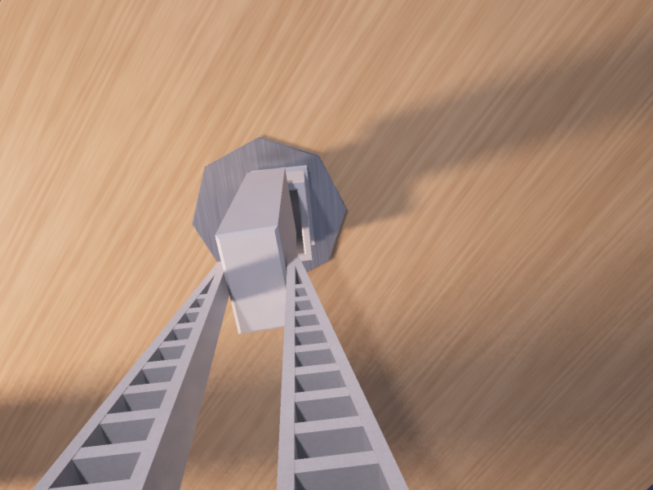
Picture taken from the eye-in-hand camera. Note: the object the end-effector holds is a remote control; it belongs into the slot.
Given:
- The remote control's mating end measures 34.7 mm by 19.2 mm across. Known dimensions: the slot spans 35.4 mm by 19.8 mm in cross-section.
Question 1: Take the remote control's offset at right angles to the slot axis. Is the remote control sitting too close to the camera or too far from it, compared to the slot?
Too close
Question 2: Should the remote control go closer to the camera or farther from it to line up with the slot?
Farther
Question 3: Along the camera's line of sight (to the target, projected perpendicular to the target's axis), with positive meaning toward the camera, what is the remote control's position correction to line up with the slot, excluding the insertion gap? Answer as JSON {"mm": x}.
{"mm": -11}
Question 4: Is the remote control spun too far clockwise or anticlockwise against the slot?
anticlockwise
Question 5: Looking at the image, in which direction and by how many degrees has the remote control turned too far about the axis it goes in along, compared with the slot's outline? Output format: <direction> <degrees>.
counterclockwise 3
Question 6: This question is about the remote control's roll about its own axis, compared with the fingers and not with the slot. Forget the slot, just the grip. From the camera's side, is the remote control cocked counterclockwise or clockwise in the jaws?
counterclockwise
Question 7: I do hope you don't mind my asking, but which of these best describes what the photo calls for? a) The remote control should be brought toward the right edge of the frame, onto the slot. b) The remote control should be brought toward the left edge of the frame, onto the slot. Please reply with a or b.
a
